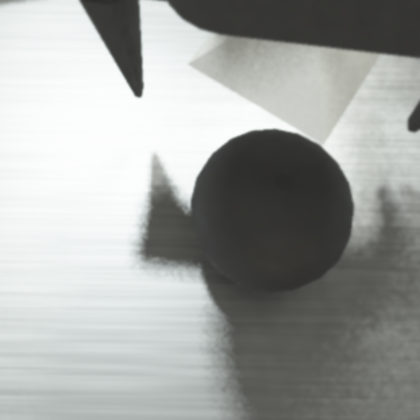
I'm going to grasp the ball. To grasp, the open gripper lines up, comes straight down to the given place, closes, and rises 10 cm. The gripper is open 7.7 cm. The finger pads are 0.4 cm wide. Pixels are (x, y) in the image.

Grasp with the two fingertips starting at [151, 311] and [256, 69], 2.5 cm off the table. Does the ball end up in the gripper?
No.
